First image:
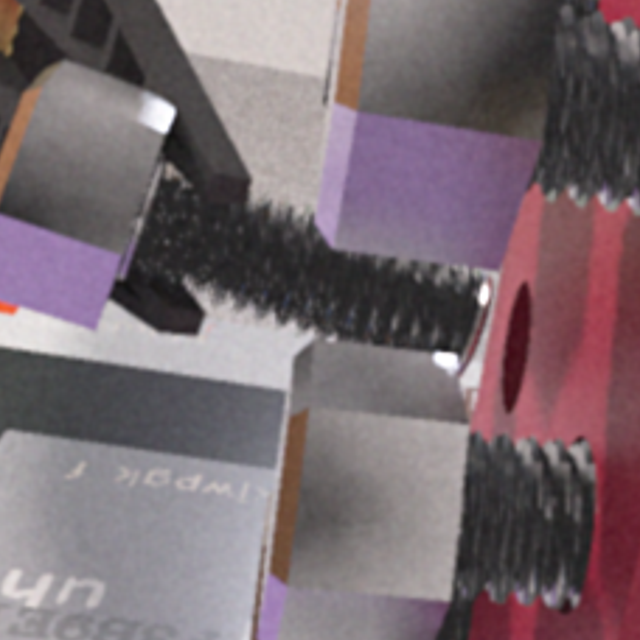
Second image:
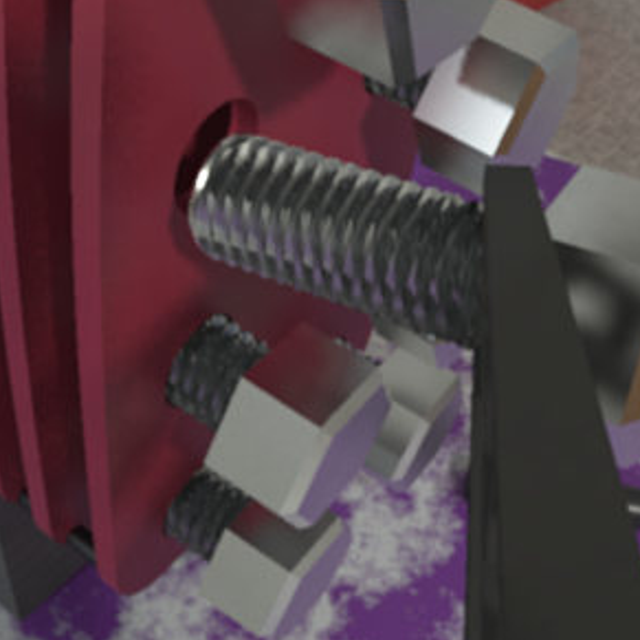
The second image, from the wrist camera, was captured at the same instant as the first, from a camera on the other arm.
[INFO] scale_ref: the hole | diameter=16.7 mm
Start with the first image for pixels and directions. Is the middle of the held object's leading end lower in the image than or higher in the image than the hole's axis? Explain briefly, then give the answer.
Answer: Tip at x=468, y=328, hole at x=516, y=347
Gap along the axis ≈ 5.5 mm
Pushed straight in, it lands at x=511, y=334
Its miss has a component of 12.4 px up in the image
Scale that way ≈ 7.98 px/mm
Offset = 12.4 / 7.98 = 1.6 mm
Final answer: Higher

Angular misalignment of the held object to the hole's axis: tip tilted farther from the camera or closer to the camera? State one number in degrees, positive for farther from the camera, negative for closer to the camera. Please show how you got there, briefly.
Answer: If it were straight, the held object would be seen about 82° from end-on
It's seen about 76° from end-on
Its tail end leans 82 - 76 = 6° closer to the camera, so its tip points farther from the camera
Final answer: 6

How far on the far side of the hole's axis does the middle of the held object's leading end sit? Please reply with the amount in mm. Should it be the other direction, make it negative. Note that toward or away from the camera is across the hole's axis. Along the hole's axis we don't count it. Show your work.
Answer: The first image: tip at x=468, y=328, hole at x=516, y=347
The second image: tip at x=227, y=194, hole at x=217, y=157
Let g be the gap along the axis, d the offset away from the first image's camera, and s the offset downward in the first image
s ≈ -1.6 mm
In the first image it looks 6.2 mm out along the axis: 0.98 g + 0.18 d = 6.2
In the second image it looks 3.2 mm across the axis (down is positive): 0.9 d + 0.43 s = 3.2
Solving: g = 5.5 mm, d = 4.3 mm
Final answer: 4.3

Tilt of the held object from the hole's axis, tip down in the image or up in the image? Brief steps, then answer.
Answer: Tip at x=468, y=328
50 mm back along its center line: x=65, y=189
If it were straight, that would be at x=50, y=274
The difference has a component of 84.6 px up in the image
At about 8.61 px/mm, that's 84.6 / 8.61 = 9.8 mm
Its tail end leans asin(9.8 / 50) = 11° that way, so its tip points down in the image
Final answer: Down
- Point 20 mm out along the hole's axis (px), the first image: x=353, y=326
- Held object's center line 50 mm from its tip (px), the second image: x=621, y=322
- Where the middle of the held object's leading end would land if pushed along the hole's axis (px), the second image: x=194, y=174
